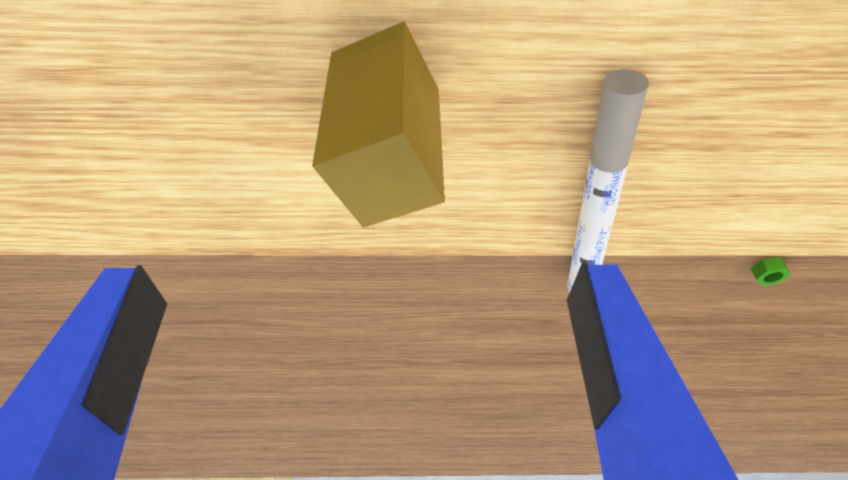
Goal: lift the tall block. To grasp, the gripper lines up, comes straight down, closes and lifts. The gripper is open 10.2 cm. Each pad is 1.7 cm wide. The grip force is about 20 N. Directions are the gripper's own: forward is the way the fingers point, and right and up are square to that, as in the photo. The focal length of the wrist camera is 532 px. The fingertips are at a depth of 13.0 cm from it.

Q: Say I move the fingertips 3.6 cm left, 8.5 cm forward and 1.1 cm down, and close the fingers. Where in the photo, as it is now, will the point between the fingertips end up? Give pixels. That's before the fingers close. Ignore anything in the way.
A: (279, 103)

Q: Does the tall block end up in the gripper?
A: No

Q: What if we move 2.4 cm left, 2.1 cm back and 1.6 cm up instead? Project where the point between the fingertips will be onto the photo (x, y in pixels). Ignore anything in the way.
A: (231, 326)

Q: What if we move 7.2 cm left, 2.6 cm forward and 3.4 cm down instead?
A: (153, 279)

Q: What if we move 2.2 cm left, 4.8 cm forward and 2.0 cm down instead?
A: (311, 197)

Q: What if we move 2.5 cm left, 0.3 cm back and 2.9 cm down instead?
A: (282, 350)

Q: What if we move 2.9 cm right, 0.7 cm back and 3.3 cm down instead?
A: (474, 367)

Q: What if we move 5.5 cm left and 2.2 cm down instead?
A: (172, 328)

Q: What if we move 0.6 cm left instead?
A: (343, 281)

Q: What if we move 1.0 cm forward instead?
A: (367, 250)
